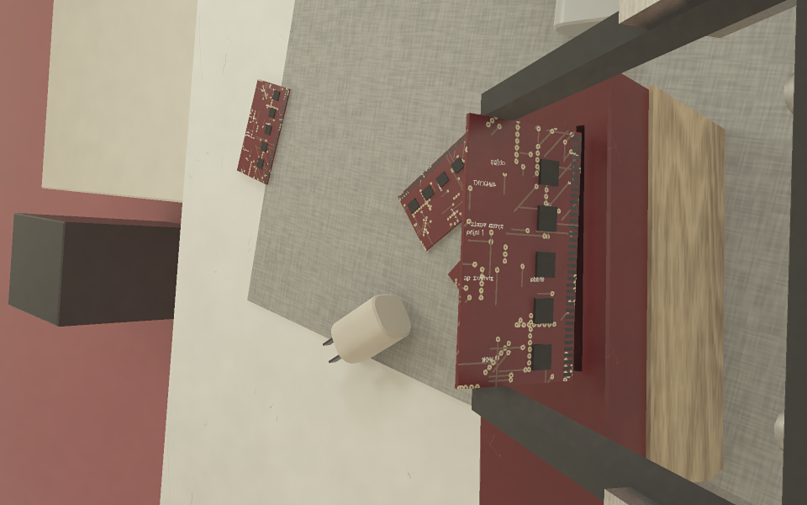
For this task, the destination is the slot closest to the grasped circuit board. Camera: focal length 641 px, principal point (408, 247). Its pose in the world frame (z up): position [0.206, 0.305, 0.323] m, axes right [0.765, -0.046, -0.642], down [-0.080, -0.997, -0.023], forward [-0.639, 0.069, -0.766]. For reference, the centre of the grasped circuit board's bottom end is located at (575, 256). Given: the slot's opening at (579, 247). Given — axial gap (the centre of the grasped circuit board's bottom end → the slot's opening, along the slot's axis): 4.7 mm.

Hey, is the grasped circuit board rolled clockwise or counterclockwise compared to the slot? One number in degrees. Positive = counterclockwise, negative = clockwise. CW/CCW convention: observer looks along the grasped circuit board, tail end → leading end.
-1
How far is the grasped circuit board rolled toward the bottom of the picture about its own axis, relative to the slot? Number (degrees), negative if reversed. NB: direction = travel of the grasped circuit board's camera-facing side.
+1
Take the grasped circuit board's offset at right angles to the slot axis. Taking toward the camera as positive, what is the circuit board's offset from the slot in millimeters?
1 mm
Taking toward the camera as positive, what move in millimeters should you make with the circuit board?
-1 mm
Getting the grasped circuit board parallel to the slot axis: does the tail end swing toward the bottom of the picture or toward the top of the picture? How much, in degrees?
down, 1°
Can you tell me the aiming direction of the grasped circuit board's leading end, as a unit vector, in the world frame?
[0.35, -0.05, -0.94]
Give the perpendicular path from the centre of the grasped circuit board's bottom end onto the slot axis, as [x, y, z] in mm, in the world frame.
[-0.8, 2.9, 0.0]
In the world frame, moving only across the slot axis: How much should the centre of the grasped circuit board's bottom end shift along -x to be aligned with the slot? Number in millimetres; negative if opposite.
+1
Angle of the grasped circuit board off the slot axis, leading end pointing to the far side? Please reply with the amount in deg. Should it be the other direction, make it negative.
-20
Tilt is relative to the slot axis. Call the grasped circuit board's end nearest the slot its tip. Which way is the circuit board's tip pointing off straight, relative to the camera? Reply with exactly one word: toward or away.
toward
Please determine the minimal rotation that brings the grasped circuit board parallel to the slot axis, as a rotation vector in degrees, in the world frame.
[3, 20, 0]
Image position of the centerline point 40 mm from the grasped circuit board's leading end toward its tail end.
(471, 251)
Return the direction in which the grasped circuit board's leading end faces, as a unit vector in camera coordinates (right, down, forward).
[0.87, 0.04, 0.49]
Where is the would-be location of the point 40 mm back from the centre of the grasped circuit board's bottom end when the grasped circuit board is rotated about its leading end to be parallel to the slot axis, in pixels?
(509, 254)
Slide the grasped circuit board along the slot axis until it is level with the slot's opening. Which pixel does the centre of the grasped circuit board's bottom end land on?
(582, 256)
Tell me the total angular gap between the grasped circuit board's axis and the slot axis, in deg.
20°
